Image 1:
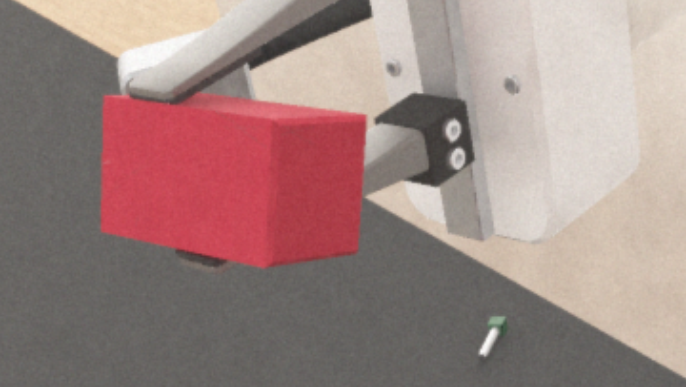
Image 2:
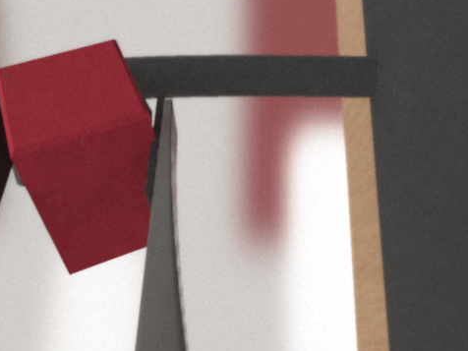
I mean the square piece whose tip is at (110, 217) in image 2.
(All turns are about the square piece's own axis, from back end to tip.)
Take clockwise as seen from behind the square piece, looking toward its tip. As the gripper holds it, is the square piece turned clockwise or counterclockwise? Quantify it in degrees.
Counterclockwise, 23.6°
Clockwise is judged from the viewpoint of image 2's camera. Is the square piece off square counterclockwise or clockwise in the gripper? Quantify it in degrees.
Counterclockwise, 23.6°
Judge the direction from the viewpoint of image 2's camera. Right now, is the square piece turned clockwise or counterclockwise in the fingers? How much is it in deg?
Counterclockwise, 23.6°
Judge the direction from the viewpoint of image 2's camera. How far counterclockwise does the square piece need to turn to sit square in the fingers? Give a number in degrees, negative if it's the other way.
-23.6
